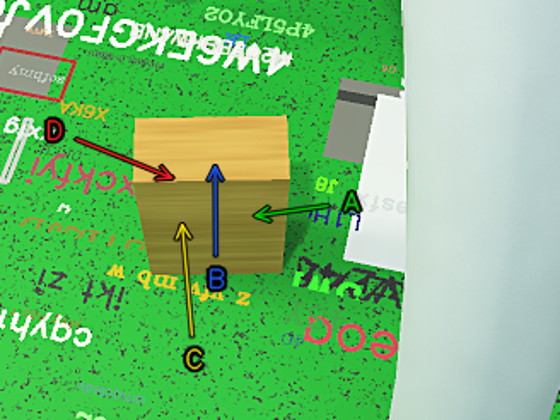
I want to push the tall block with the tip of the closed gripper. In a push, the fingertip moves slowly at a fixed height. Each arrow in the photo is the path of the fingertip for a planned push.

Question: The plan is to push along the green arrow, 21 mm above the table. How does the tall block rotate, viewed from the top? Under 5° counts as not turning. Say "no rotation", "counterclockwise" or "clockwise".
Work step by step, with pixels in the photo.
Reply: The push goes from (328, 205) to (255, 215).
In the photo, it goes mostly left.
The center of mass is at (213, 201). Projected to the push's height, it's at (215, 225).
The push's line passes through the center of mass.
Pushing left, through the center of mass, slides it with almost no turn.
Answer: no rotation
